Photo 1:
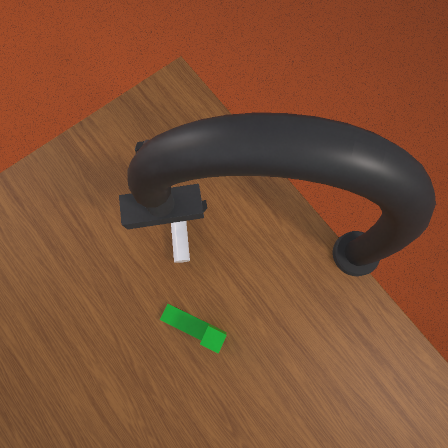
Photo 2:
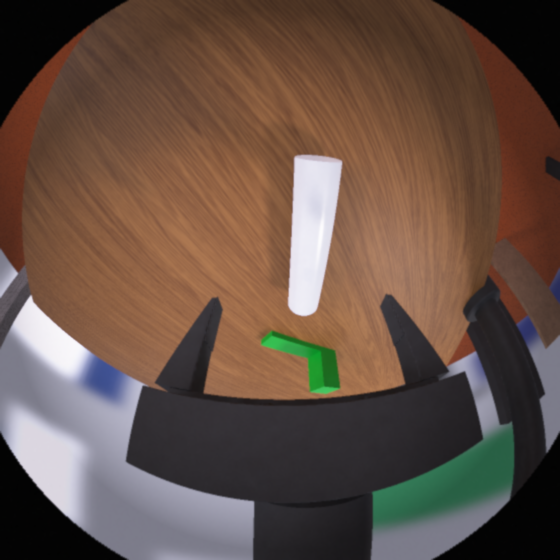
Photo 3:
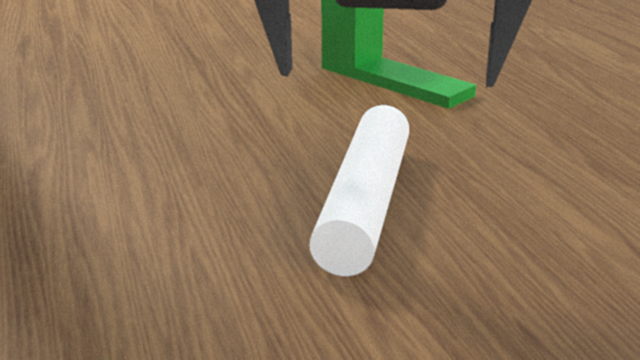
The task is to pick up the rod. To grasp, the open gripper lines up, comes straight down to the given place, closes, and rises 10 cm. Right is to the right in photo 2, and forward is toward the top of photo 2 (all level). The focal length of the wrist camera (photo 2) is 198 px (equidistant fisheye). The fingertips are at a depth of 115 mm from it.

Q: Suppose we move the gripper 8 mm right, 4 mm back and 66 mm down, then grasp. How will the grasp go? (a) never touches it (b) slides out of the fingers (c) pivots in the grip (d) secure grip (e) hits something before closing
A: d

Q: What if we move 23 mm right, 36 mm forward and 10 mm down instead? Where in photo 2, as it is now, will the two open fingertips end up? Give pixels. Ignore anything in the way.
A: (254, 242) and (426, 246)

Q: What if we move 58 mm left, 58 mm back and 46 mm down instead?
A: (190, 303) and (287, 304)

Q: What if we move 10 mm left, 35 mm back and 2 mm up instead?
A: (218, 335) and (354, 333)

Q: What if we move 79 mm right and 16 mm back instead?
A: (344, 319) and (449, 310)
